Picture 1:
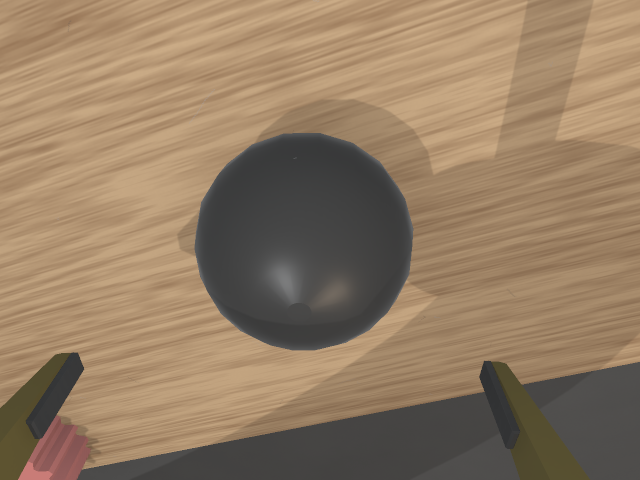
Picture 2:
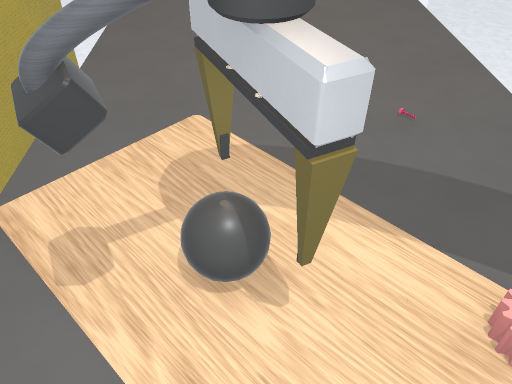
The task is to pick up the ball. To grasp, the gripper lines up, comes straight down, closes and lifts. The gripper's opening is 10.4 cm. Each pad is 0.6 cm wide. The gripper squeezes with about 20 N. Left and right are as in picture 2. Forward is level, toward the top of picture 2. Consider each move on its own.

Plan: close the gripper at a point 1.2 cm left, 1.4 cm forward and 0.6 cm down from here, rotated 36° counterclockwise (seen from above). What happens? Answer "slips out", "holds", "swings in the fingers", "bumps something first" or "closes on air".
slips out

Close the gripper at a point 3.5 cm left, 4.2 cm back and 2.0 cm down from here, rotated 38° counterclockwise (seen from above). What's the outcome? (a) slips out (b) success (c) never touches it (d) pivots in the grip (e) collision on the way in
c

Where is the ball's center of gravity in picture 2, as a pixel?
[225, 236]

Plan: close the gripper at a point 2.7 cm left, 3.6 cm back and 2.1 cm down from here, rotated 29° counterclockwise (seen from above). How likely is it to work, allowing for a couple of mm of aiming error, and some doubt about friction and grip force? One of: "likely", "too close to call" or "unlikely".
unlikely

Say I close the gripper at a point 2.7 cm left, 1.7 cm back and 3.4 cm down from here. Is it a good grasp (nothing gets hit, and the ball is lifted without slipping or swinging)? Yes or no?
Yes

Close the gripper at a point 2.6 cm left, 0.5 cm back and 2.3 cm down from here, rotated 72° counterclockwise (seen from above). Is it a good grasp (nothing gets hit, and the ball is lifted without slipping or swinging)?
Yes

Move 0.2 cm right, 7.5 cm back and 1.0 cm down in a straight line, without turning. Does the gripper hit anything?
Yes

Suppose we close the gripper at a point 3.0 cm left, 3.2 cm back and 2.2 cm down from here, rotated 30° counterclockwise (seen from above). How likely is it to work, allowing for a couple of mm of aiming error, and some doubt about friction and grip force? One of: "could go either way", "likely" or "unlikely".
unlikely
